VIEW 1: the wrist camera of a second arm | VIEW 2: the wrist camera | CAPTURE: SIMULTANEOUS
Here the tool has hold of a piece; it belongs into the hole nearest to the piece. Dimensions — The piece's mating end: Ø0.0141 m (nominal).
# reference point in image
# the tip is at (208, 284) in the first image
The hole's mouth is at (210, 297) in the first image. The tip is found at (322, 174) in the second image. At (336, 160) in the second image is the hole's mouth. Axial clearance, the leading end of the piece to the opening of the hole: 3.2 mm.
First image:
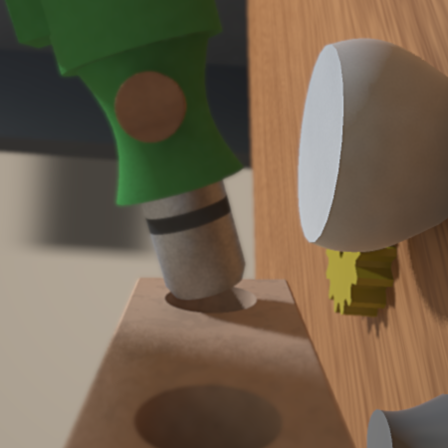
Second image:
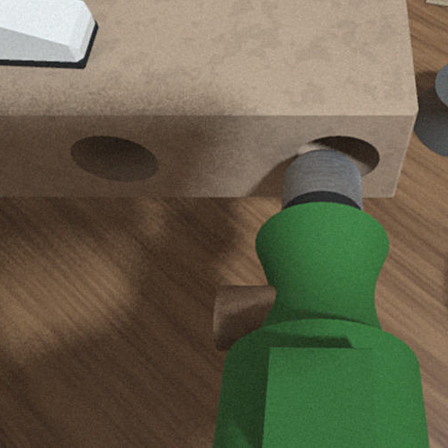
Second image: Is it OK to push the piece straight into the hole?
Not yet. Tilt the piece's tail end 16° further from the camera, pivoting on its tip. Shift the piece 2.7 mm to the right. Then guide it straight in.
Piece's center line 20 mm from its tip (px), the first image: (176, 172)
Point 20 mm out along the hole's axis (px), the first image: (212, 184)
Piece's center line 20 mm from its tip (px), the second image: (321, 258)
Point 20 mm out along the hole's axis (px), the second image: (339, 259)
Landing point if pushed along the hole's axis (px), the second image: (322, 159)
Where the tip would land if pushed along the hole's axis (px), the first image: (208, 302)
